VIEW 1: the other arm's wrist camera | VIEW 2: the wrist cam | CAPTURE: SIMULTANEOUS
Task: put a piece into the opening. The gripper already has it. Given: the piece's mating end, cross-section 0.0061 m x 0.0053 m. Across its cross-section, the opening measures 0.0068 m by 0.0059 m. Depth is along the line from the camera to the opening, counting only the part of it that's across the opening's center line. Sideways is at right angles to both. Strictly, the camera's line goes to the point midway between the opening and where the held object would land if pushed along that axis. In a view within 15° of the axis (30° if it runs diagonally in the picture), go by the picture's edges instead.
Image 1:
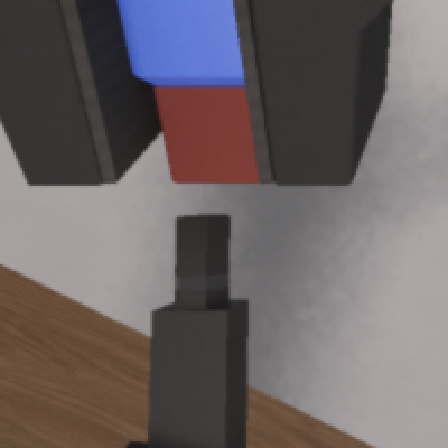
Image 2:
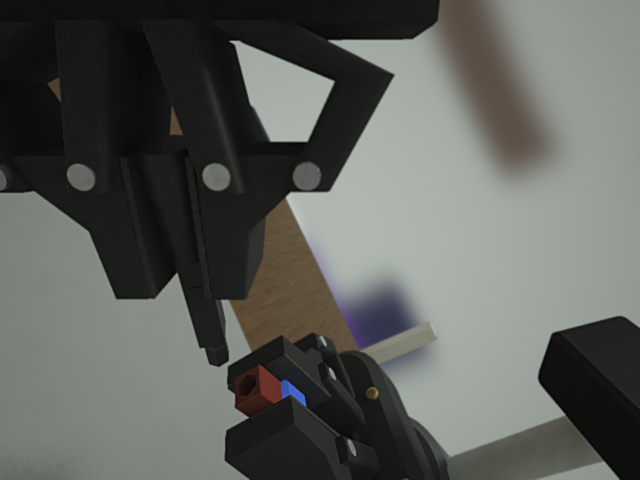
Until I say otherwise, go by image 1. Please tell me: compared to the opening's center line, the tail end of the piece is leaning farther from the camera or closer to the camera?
closer
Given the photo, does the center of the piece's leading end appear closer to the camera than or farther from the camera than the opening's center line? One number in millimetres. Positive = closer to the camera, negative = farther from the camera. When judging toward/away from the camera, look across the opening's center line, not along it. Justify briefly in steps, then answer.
Image 1: tip at (203, 215), opening at (234, 163)
Image 2: tip at (219, 358), opening at (247, 385)
Let g be the gap along the axis, d the offset away from image 1's camera, and s the offset to the right in image 1
s ≈ -4.0 mm
In image 1 it looks 5.1 mm out along the axis: 0.88 g - 0.47 d - 0.01 s = 5.1
In image 2 it looks 10.5 mm out along the axis: 0.76 g + 0.57 d - 0.31 s = 10.5
Solving: g = 8.4 mm, d = 5.0 mm
Final answer: -5.0
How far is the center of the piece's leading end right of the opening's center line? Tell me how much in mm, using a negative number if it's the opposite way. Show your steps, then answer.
Tip at (203, 215), opening at (234, 163)
Gap along the axis ≈ 8.5 mm
Pushed straight in, it lands at (191, 149)
Its miss has a component of 39.9 px left
Scale that way ≈ 10.09 px/mm
Offset = 39.9 / 10.09 = 4.0 mm
Final answer: -4.0
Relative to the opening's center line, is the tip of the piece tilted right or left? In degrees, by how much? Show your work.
Tip at (203, 215)
20 mm back along its center line: (199, 400)
If it were straight, that would be at (228, 353)
The difference has a component of 33.4 px left
At about 9.46 px/mm, that's 33.4 / 9.46 = 3.5 mm
Its tail end leans asin(3.5 / 20) = 10° that way, so its tip points right
Final answer: right, 10°
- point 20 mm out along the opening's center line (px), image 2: (197, 347)
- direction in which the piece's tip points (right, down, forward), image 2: [0.01, 0.84, 0.55]
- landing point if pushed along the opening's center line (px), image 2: (238, 373)
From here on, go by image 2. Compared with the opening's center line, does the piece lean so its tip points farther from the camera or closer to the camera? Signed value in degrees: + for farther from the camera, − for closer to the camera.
20
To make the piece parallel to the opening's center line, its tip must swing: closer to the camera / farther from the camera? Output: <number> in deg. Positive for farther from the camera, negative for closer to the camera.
-20
